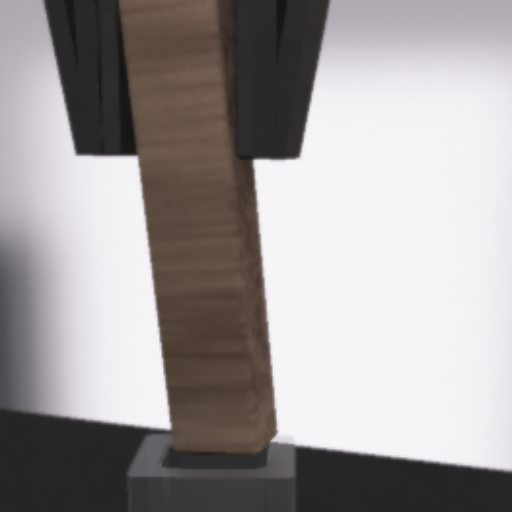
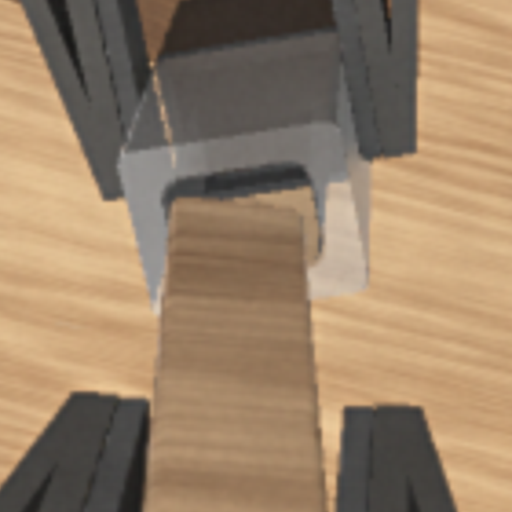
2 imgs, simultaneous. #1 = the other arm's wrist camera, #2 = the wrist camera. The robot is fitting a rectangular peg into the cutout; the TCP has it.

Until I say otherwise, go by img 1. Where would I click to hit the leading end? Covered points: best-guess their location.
[226, 446]
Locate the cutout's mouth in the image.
[215, 454]
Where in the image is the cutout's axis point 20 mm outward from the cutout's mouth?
[212, 308]
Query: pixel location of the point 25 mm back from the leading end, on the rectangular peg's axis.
[207, 263]
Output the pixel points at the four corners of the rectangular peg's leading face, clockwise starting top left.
[179, 454], [201, 436], [273, 438], [254, 456]
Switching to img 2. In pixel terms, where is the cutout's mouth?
[244, 223]
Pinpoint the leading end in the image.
[233, 243]
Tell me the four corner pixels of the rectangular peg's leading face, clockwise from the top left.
[180, 201], [294, 212], [284, 283], [172, 273]
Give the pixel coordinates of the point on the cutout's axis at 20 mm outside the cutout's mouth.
[226, 320]
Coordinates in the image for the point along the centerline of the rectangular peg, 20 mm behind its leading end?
[232, 337]
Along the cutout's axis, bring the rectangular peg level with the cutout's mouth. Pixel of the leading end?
[233, 240]
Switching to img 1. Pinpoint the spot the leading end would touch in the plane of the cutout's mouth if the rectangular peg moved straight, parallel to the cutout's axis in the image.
[226, 451]
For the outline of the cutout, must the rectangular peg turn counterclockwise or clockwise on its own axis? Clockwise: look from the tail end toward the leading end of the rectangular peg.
Counterclockwise
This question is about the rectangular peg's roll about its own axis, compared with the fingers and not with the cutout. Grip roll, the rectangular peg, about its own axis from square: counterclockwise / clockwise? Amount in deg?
6° clockwise
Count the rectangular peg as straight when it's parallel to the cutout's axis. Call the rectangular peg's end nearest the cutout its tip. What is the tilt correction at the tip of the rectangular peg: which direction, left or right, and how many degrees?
Left, 5°
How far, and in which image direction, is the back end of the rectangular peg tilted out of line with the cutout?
5° to the left
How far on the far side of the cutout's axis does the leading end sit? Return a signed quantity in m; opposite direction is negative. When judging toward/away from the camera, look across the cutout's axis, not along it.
+0.0014
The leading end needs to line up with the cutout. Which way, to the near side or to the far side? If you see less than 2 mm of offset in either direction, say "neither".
neither
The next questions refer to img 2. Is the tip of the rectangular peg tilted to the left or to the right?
The tip is tilted to the left.
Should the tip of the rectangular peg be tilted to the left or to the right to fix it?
The tip should be tilted to the right.
